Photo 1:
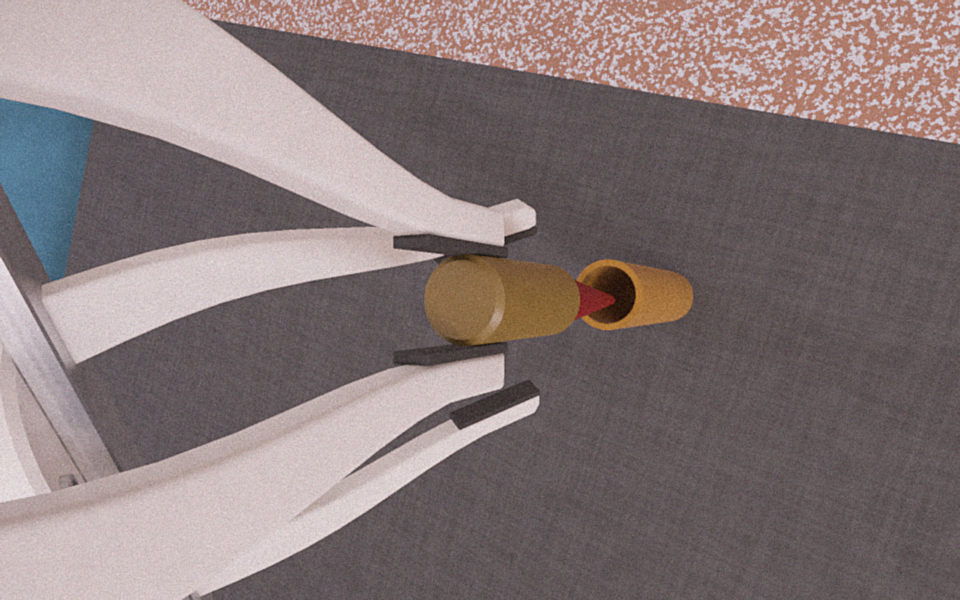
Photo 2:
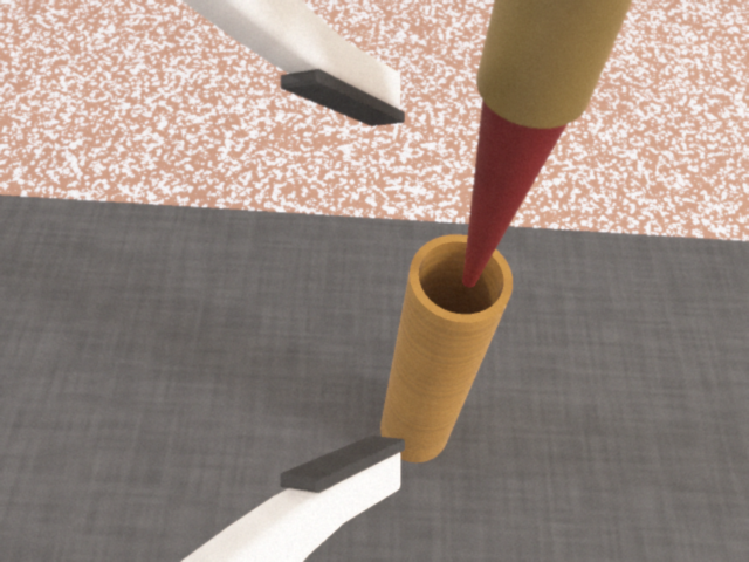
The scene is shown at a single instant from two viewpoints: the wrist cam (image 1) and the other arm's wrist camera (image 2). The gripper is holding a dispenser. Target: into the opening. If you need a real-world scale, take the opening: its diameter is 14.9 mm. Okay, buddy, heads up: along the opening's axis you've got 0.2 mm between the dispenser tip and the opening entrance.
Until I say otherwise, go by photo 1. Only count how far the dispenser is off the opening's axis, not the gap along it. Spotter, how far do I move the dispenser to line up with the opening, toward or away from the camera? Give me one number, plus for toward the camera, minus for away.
-1.0 mm
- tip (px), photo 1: (610, 299)
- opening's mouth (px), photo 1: (606, 294)
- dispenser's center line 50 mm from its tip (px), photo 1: (534, 299)
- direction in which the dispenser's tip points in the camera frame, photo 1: [0.46, 0.00, 0.89]
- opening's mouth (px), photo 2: (461, 276)
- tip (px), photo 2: (469, 281)
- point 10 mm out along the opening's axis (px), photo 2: (471, 243)
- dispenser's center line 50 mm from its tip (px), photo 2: (546, 46)
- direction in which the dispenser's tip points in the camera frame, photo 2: [-0.06, 0.53, 0.85]
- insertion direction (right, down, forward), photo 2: [-0.06, 0.53, 0.85]
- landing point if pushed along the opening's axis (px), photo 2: (468, 282)
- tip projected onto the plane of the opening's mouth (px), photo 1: (610, 299)
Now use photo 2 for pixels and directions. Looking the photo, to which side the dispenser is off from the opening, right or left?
Right
